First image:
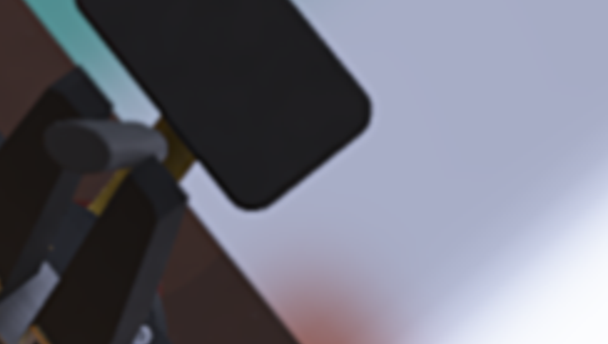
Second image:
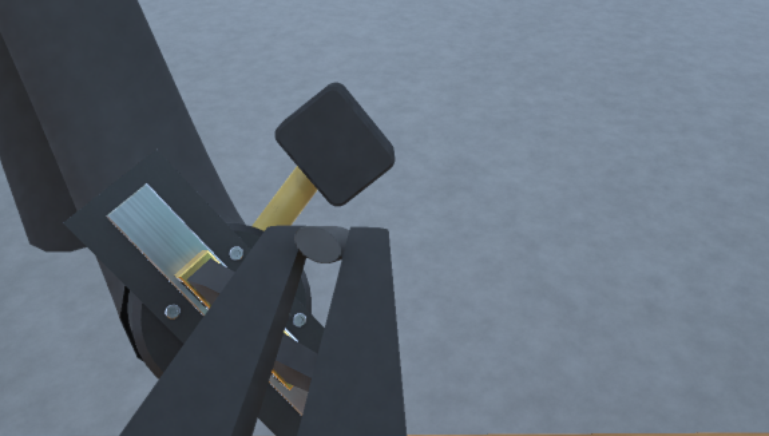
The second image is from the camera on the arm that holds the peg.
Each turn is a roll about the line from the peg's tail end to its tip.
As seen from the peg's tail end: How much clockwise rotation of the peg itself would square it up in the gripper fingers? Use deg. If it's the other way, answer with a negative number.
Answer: -28
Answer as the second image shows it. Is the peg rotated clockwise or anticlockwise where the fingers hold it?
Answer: Clockwise
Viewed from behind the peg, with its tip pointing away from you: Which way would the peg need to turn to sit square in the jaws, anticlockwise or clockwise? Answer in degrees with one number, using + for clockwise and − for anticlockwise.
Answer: -28
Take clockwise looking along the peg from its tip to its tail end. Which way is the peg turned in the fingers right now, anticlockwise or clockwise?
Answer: Anticlockwise
